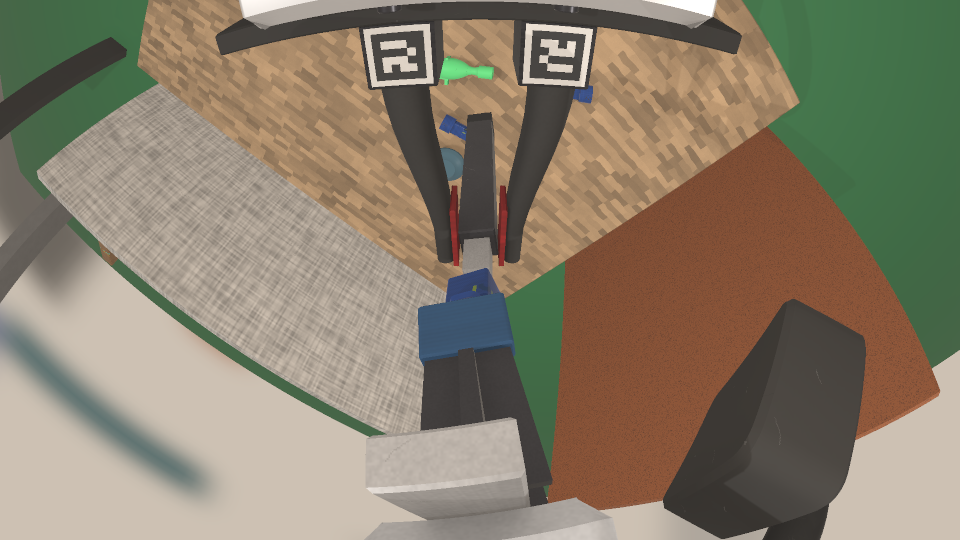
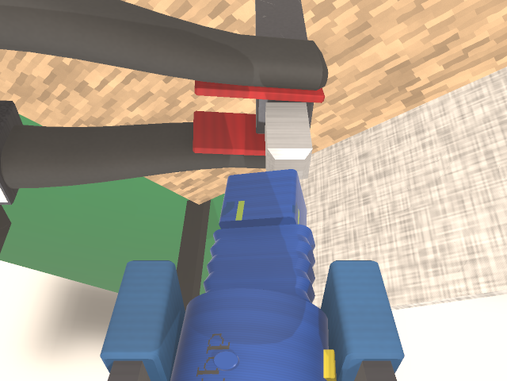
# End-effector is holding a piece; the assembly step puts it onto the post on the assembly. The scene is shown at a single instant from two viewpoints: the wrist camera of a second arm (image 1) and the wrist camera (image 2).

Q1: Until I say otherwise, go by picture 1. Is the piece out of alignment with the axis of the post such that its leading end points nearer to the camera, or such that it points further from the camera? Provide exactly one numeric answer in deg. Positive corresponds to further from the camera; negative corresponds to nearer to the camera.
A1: +6
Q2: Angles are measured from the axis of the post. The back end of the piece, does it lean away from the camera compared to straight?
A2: No
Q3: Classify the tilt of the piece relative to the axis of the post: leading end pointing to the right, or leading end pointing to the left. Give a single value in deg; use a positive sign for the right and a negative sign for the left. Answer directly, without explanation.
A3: +1
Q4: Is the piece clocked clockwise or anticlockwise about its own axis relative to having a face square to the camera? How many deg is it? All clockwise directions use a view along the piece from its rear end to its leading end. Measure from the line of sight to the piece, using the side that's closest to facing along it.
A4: 25 degrees anticlockwise
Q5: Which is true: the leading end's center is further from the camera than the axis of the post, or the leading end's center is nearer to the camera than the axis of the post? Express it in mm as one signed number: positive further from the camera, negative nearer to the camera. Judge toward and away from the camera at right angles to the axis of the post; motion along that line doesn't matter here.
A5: -4.2
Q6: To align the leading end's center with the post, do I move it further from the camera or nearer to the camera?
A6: further
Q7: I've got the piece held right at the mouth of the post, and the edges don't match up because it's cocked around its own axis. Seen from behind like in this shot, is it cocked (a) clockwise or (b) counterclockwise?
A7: b
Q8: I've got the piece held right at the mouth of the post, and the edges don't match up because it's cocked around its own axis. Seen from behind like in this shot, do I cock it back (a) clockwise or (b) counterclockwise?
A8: a
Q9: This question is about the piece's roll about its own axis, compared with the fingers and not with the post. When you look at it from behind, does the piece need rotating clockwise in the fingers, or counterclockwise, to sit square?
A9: clockwise
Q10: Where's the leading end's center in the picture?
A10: [475, 287]
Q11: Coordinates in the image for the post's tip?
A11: [477, 281]
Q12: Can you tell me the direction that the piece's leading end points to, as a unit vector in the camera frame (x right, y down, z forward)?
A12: [0.03, -0.65, 0.76]
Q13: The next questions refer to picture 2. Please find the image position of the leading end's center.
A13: [268, 193]
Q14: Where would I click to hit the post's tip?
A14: [288, 169]
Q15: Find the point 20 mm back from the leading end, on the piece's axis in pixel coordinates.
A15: [259, 289]
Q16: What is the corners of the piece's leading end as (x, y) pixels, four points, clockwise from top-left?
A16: [226, 174], [296, 167], [307, 211], [245, 216]
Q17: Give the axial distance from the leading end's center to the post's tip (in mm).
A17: 6.4
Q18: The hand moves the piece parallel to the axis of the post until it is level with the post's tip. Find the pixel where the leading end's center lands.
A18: [267, 169]
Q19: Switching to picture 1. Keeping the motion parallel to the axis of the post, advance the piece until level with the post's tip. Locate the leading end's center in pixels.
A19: [475, 272]
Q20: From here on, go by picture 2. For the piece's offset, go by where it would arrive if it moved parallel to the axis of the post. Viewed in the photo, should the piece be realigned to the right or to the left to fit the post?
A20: Right
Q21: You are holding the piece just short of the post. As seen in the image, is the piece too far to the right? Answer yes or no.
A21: No
